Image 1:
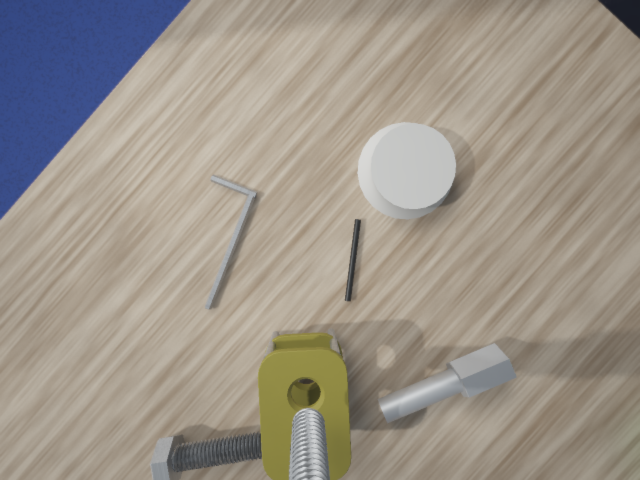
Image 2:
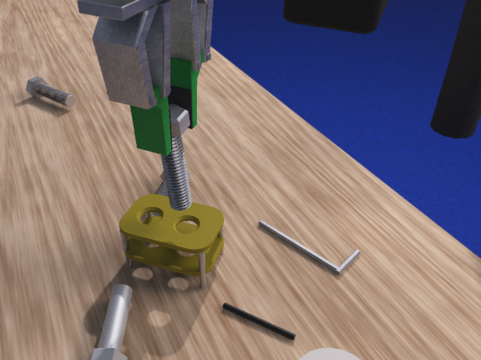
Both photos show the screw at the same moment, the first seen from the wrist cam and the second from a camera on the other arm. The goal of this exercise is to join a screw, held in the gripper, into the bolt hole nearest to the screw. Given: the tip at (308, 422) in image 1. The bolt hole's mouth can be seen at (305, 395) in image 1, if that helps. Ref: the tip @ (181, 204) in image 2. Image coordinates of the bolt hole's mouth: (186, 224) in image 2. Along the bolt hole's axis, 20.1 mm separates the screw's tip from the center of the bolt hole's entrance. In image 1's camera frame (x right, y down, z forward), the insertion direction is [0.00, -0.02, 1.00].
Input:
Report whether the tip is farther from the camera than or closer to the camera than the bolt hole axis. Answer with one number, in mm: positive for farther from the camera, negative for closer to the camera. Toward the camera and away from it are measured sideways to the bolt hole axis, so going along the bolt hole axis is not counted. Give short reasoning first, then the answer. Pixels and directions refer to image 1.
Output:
Image 1: tip at (308, 422), bolt hole at (305, 395)
Image 2: tip at (181, 204), bolt hole at (186, 224)
Let g be the gap along the axis, d the offset away from image 1's camera, and s the offset to the right in image 1
s ≈ 1.5 mm
In image 1 it looks 11.6 mm out along the axis: 0.48 g + 0.88 d - 0.01 s = 11.6
In image 2 it looks 14.7 mm out along the axis: 0.74 g + 0.34 d - 0.58 s = 14.7
Solving: g = 20.0 mm, d = 2.3 mm
Answer: +2.3
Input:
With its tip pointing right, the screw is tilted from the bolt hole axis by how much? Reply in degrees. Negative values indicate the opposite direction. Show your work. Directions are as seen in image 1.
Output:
Tip at (308, 422)
30 mm back along its center line: (309, 476)
If it were straight, that would be at (308, 471)
The difference has a component of 1.2 px right
At about 2.58 px/mm, that's 1.2 / 2.58 = 0.5 mm
Its back end leans asin(0.5 / 30) = 1° that way, so its tip points left
Answer: -1
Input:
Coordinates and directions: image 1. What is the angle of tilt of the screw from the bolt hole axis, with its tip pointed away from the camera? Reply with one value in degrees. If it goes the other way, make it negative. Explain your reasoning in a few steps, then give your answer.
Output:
If it were straight, the screw would be seen about 33° from end-on
It's seen about 37° from end-on
Its back end leans 37 - 33 = 4° farther from the camera, so its tip points closer to the camera
Answer: -4
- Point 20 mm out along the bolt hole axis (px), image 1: (305, 417)
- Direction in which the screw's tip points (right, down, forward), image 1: [-0.02, -0.09, 1.00]
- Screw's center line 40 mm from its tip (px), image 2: (173, 158)
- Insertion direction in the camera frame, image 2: [-0.02, 0.80, 0.60]
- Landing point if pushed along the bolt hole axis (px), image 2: (182, 224)
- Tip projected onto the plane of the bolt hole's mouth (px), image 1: (308, 399)
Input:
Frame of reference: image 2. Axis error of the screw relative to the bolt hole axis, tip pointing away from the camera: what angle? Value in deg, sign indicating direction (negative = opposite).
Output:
-1
